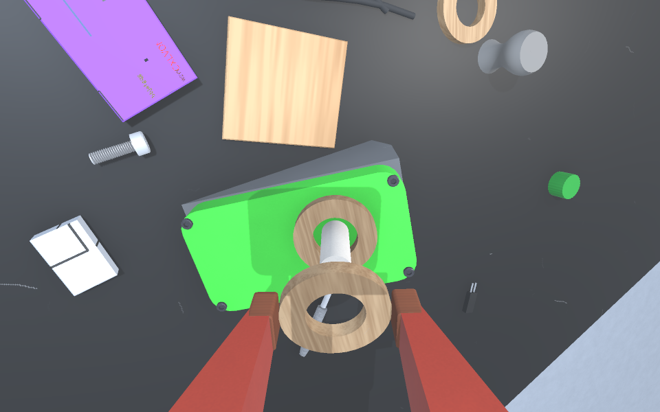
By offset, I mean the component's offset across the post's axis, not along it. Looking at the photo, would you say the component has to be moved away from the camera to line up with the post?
No
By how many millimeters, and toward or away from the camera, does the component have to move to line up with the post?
3 mm toward the camera.
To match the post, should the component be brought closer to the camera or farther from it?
Closer
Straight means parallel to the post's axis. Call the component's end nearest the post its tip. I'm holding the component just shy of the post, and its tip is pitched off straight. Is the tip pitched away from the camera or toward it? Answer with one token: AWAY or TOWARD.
TOWARD
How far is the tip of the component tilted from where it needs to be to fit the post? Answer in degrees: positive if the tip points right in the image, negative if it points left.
-4°
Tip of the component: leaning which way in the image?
Left
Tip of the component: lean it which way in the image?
Right
